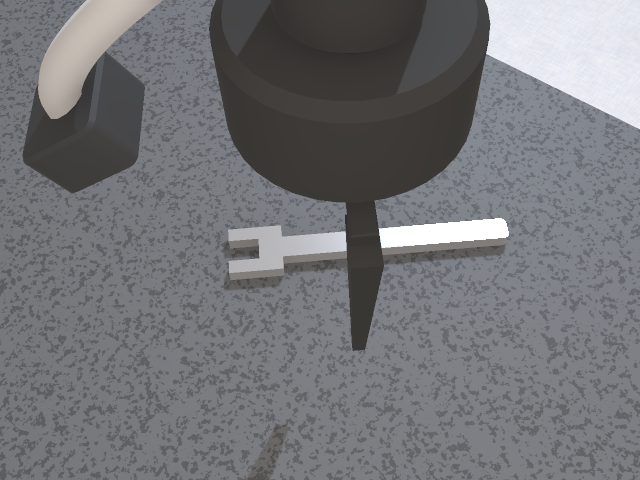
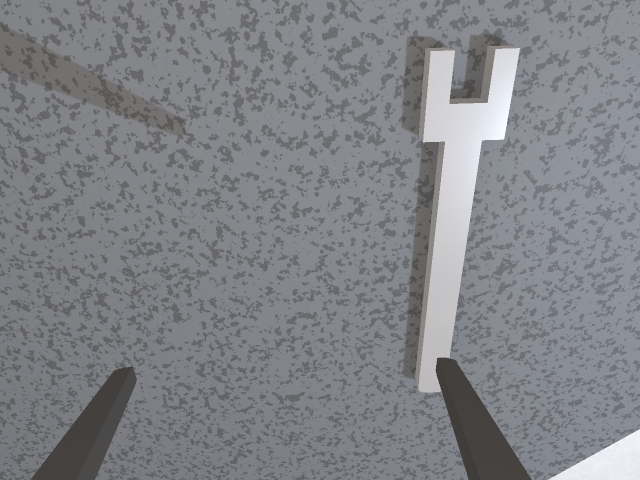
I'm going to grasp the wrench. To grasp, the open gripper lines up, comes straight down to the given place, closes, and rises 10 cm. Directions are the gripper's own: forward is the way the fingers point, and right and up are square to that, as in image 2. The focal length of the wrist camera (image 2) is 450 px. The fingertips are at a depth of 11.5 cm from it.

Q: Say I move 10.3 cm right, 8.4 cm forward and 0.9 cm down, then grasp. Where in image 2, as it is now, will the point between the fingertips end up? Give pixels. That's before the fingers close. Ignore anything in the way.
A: [538, 230]

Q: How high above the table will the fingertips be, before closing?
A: 0.3 cm

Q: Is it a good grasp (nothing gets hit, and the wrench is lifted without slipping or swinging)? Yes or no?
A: No

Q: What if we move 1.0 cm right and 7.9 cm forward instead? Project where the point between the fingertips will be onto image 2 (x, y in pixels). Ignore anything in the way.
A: [319, 224]
